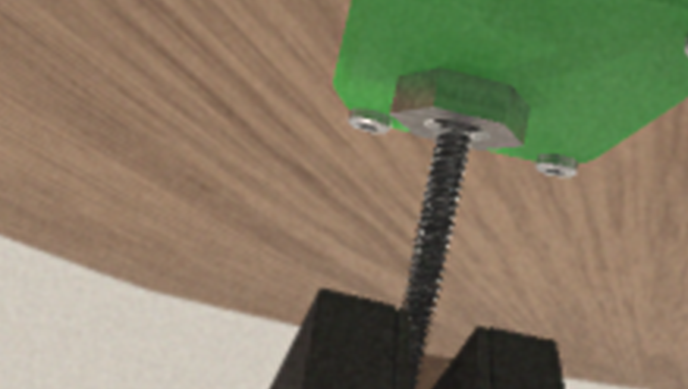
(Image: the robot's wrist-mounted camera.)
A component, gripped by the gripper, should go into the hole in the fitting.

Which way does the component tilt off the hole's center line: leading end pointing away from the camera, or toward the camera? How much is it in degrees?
0 deg
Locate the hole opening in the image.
(457, 130)
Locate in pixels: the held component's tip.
(455, 131)
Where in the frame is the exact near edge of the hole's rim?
(458, 123)
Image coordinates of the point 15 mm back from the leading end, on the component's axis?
(426, 271)
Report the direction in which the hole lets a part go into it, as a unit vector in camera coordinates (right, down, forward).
[0.20, -0.91, 0.36]
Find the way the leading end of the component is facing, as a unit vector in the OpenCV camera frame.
[0.20, -0.91, 0.36]
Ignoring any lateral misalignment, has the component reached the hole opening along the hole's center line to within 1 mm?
Yes
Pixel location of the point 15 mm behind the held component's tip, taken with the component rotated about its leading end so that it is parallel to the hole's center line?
(426, 271)
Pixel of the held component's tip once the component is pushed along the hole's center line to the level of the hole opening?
(455, 129)
